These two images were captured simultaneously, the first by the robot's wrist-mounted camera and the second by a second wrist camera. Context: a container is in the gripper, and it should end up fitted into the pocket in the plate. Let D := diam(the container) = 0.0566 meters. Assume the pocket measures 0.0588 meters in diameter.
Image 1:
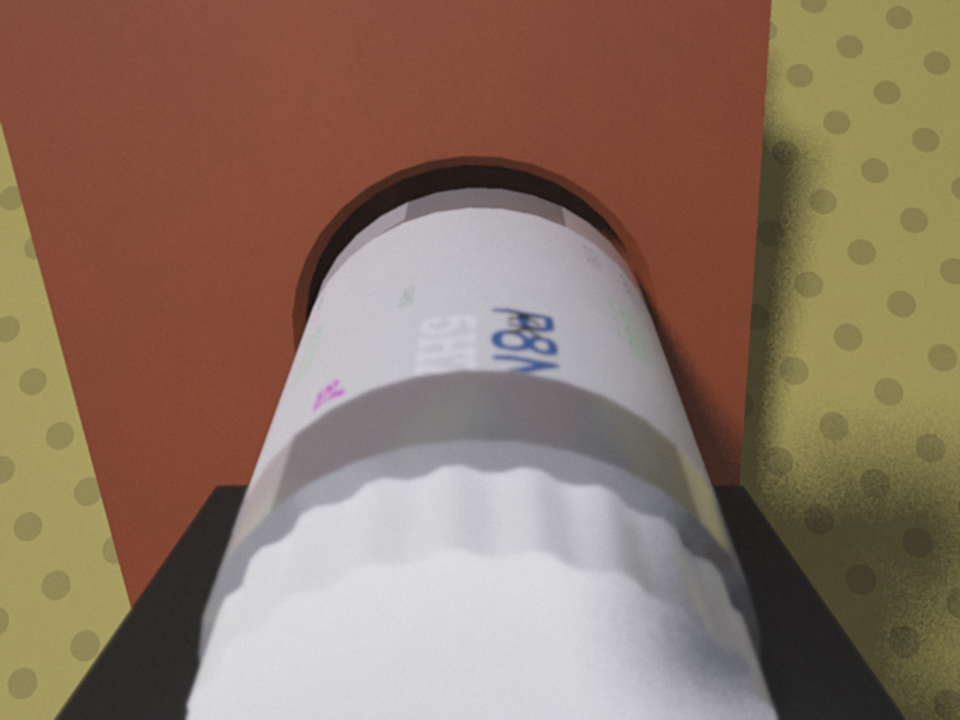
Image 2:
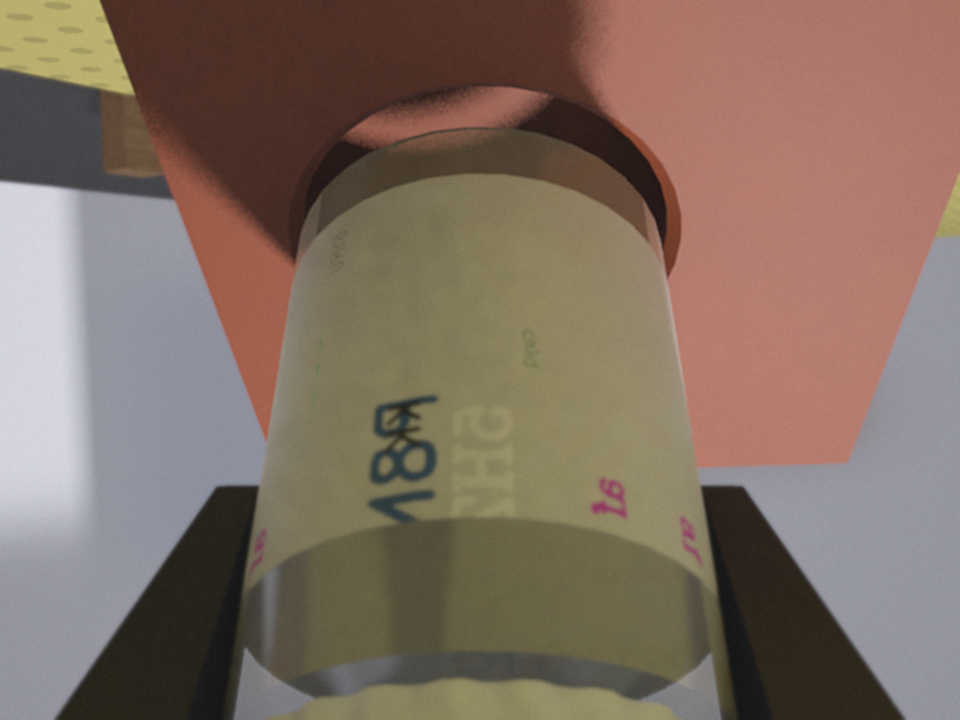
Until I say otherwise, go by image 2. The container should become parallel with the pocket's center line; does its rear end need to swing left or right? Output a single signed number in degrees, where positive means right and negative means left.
0
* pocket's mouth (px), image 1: (475, 335)
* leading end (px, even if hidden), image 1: (480, 347)
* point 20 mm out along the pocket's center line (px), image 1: (475, 390)
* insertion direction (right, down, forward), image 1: [0.00, -0.45, 0.89]
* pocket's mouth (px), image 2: (484, 247)
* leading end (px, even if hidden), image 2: (479, 263)
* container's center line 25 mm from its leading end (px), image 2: (479, 388)
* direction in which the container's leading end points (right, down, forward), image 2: [0.00, -0.77, 0.64]
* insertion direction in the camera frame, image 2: [0.00, -0.77, 0.64]
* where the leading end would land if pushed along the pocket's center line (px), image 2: (479, 246)
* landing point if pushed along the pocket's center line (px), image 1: (480, 336)

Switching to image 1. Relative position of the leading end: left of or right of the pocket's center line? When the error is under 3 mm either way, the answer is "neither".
neither
